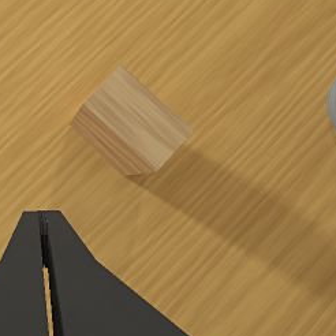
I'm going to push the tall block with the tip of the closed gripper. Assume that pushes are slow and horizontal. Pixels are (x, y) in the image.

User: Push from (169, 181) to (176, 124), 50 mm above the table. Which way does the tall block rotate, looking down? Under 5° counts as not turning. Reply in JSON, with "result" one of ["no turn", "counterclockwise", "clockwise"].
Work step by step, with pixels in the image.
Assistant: In the image, it goes mostly up.
The center of mass is at (122, 127). Projected to the push's height, it's at (127, 123).
The push's line passes right of the center of mass.
Pushing up, right of the center of mass, turns it counterclockwise.
Answer: {"result": "counterclockwise"}
